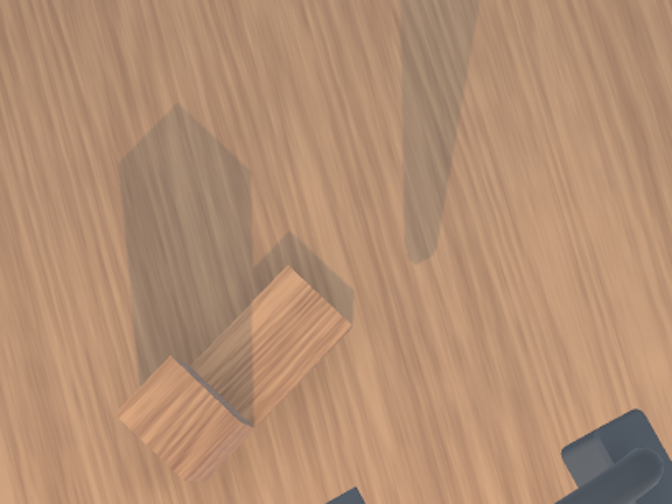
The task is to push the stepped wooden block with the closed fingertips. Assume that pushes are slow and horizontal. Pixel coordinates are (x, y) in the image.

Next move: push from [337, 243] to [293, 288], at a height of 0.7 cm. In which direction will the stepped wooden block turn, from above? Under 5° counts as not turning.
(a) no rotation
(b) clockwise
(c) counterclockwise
a
